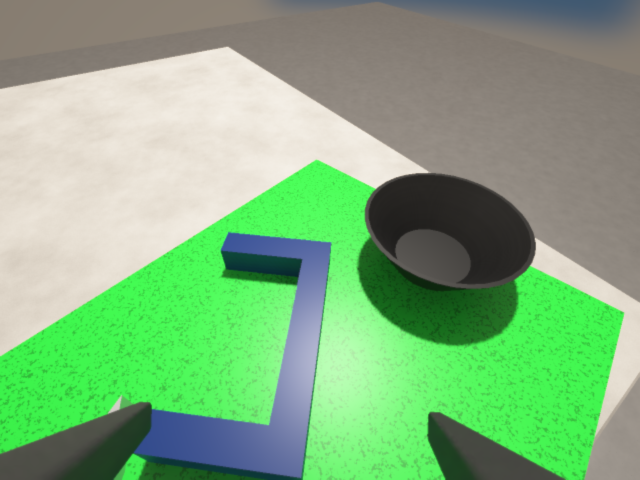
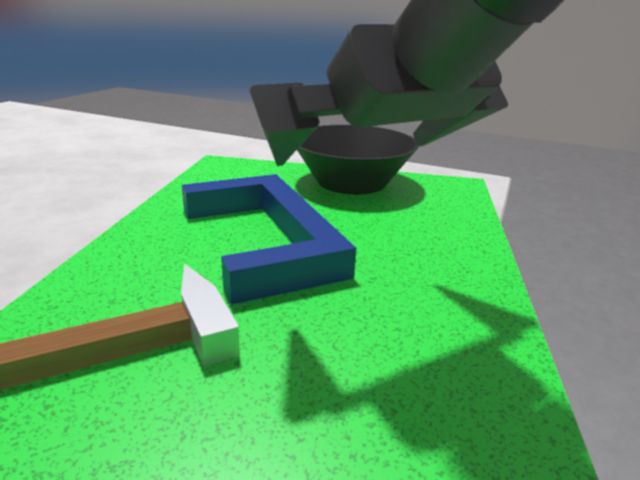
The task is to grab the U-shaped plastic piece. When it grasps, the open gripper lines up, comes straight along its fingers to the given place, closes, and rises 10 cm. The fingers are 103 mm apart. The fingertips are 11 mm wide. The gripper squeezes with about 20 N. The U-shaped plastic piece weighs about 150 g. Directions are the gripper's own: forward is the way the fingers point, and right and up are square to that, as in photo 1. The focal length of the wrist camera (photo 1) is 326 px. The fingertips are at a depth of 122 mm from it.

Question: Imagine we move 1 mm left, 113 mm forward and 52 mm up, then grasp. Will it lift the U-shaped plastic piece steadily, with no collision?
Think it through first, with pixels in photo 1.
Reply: Open fingertips: (233, 254) and (377, 258)
Their height above the table: 51 mm
Way in: clear.
Between the pads: nothing. They close 31 mm short of it.
Answer: No
